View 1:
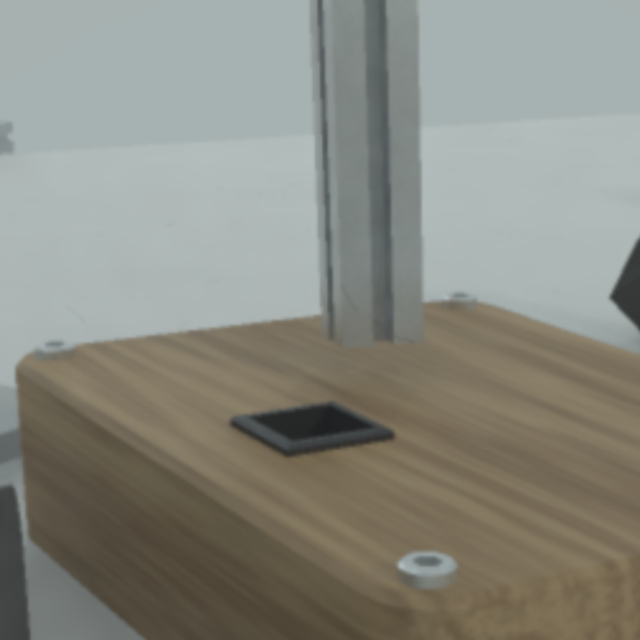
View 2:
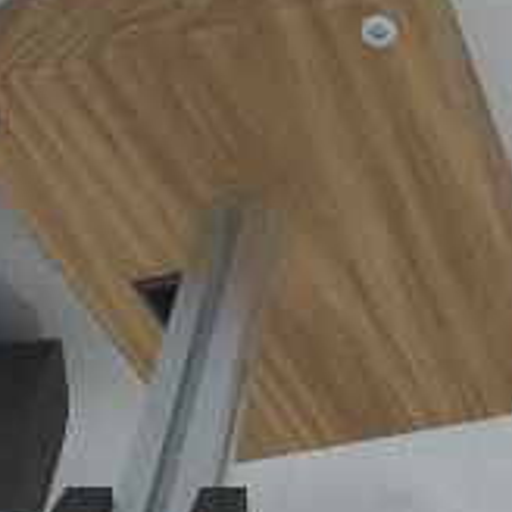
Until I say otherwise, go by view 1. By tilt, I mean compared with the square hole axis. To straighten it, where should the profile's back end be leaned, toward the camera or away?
It should be leaned toward the camera.
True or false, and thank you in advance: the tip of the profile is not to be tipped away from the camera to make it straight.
False
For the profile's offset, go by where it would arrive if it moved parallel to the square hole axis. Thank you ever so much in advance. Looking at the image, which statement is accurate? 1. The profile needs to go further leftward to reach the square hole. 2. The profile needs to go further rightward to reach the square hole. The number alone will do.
1
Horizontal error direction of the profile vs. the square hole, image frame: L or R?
R
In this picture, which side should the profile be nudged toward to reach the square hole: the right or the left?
It should be nudged toward the left.
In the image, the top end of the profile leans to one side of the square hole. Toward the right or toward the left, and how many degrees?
Toward the left, 2°
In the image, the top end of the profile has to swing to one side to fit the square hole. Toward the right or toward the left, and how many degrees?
Toward the right, 2°
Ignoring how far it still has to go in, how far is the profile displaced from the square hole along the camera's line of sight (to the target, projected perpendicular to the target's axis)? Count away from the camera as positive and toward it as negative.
+25.0 mm
